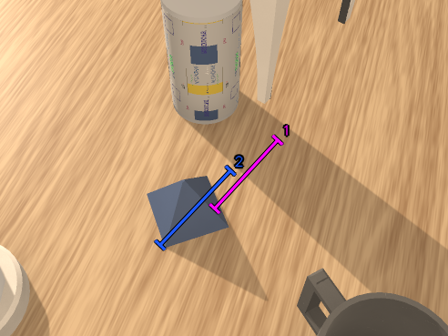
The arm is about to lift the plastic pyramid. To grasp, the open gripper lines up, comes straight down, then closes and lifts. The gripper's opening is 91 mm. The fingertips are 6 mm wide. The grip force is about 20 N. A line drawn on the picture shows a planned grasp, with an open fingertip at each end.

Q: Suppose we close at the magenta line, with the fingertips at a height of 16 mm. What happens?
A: A finger hits the plastic pyramid on the way in.
